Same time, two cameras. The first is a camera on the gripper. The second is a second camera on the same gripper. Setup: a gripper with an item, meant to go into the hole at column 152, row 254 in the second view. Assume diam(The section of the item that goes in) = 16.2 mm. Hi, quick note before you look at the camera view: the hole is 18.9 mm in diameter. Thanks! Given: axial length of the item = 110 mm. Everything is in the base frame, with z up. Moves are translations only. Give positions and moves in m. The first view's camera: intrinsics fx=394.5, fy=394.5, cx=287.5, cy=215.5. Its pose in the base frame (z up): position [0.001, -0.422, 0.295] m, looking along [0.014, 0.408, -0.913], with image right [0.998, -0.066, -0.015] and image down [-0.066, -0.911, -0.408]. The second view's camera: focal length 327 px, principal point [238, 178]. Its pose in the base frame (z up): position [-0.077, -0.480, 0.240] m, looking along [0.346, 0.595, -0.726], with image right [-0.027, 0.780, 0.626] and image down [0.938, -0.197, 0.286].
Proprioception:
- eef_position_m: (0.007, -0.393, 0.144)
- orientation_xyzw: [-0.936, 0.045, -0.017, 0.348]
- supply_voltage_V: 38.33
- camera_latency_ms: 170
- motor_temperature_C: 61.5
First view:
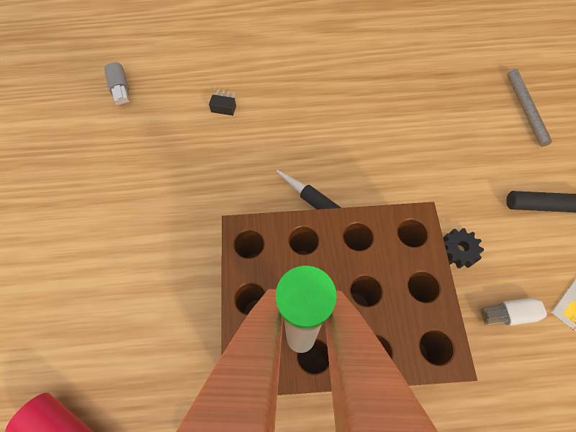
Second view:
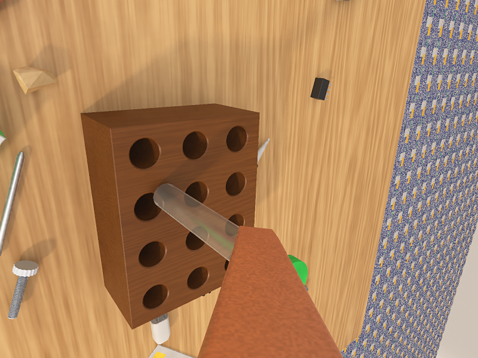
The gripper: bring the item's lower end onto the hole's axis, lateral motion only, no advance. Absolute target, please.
(0.049, -0.403, 0.144)
